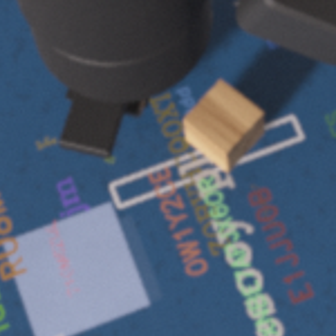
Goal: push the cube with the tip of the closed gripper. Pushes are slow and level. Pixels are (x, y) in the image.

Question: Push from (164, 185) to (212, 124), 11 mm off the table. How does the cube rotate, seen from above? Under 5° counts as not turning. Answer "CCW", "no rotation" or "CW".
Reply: CW

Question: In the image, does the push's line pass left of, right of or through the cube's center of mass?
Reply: Left of it

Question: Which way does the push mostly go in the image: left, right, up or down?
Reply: up
